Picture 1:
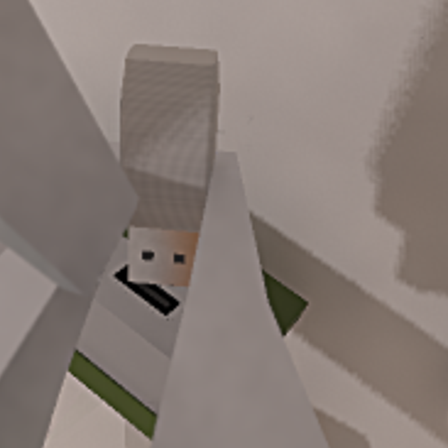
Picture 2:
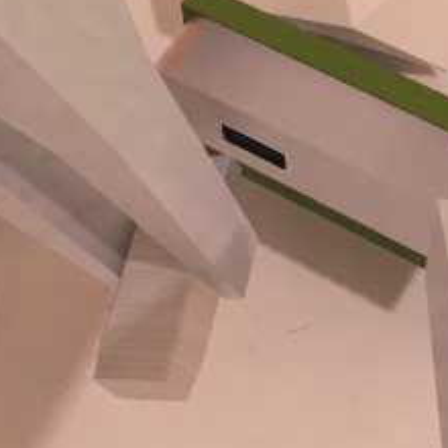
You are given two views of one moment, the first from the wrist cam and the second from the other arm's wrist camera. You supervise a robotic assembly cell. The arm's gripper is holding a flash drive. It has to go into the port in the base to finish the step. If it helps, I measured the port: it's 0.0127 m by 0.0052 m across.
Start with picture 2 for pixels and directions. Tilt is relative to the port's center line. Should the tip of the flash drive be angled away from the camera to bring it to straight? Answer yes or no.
no
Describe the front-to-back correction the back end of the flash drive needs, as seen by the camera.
Leaning away from the camera
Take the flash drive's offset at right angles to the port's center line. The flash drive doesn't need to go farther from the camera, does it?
Yes, it does.
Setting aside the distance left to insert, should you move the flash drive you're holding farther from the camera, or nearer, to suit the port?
Farther
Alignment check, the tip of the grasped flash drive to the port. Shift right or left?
Right
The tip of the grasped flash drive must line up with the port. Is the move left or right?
Right
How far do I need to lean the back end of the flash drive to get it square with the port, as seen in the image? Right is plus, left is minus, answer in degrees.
-17.0°
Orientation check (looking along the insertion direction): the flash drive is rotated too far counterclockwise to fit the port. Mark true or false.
True
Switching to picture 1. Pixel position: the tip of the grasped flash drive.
(164, 278)
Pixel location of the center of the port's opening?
(146, 289)
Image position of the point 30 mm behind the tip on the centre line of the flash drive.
(170, 116)
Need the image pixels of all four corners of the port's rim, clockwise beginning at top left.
(112, 275), (128, 263), (181, 303), (166, 317)
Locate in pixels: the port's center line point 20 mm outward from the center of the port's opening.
(181, 208)
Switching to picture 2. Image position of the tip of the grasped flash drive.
(205, 163)
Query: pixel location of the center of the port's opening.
(253, 147)
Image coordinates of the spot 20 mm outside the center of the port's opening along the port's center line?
(190, 238)
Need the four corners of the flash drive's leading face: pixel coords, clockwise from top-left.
(168, 158), (230, 153), (243, 168), (182, 173)
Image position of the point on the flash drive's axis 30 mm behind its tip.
(158, 328)
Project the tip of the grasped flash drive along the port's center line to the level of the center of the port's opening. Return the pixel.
(233, 124)
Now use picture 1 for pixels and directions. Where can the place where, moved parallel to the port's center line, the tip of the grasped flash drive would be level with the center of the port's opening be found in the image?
(149, 313)
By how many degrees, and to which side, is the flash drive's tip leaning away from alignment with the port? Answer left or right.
18.1 degrees, right
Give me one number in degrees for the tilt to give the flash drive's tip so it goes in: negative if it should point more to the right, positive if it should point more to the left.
+18.1°
